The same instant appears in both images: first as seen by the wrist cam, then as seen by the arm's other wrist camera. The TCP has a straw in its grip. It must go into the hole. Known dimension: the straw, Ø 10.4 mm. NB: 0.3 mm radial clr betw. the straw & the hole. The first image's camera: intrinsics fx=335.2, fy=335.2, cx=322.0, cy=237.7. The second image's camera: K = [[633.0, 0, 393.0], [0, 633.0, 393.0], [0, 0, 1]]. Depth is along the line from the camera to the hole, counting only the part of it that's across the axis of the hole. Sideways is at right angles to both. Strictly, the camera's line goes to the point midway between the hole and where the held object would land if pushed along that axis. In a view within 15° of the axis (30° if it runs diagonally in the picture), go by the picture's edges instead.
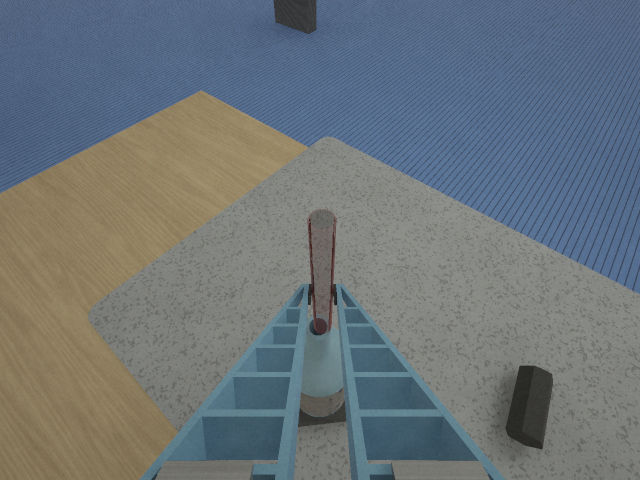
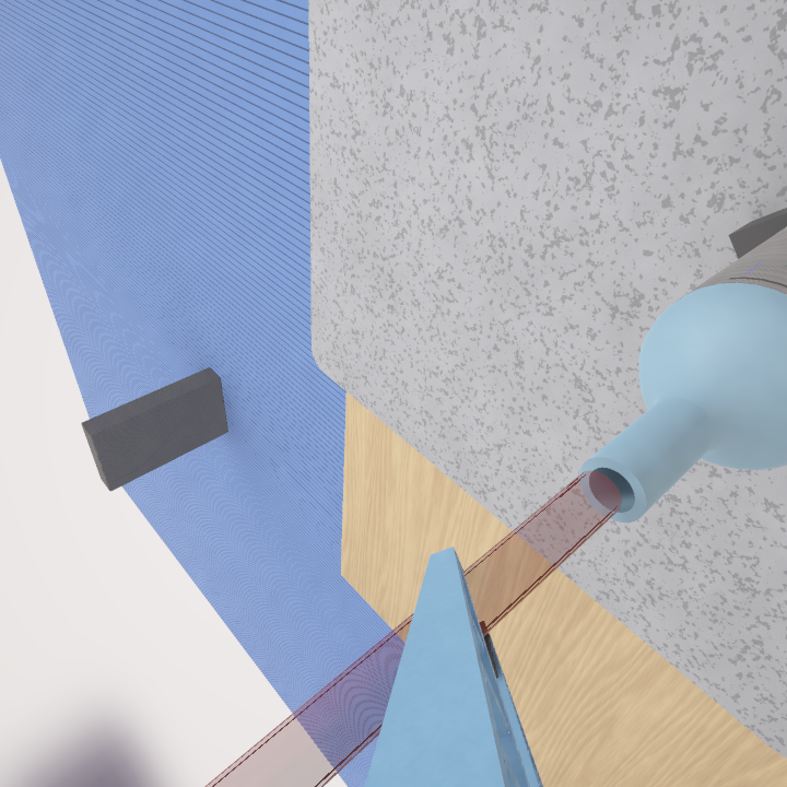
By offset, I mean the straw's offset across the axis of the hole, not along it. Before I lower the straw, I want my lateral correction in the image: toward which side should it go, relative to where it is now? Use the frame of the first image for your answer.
The left.
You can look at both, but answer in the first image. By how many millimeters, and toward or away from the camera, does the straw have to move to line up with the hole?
1.7 mm away from the camera.
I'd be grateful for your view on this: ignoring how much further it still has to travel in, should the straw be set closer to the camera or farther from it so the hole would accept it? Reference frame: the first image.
farther
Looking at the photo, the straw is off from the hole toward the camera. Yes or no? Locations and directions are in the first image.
Yes
